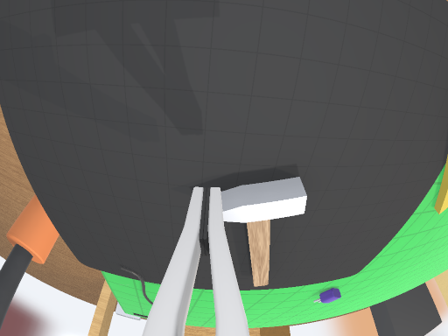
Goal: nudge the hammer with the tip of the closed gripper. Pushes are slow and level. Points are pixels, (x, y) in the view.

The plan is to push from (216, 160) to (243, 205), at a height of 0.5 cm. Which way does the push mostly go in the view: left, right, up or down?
down

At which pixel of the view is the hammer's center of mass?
(260, 210)

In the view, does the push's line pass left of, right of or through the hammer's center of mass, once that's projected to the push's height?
Left of it

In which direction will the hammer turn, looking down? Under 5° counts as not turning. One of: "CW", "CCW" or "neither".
CCW
